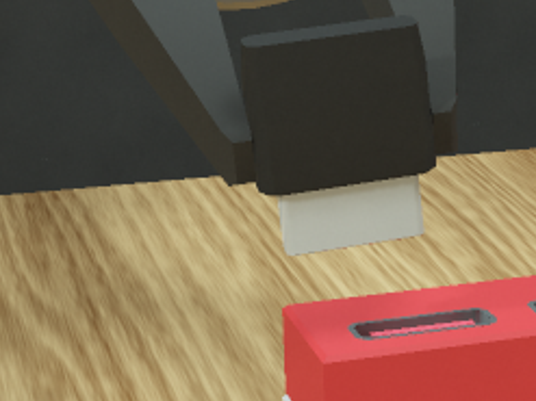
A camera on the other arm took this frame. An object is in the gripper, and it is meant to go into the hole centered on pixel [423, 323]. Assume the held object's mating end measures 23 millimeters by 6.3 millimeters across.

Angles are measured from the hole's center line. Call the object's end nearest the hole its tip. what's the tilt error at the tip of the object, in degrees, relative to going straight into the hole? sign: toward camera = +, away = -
-1.8°
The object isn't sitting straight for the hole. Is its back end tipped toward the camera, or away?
Toward
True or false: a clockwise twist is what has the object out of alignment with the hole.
True
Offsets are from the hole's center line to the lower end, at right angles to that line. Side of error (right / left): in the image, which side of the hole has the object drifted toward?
Left
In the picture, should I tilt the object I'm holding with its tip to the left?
Yes
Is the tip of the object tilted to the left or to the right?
The tip is tilted to the right.
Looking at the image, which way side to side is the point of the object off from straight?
Right
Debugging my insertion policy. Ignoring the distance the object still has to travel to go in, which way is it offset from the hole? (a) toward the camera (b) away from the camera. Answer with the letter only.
a
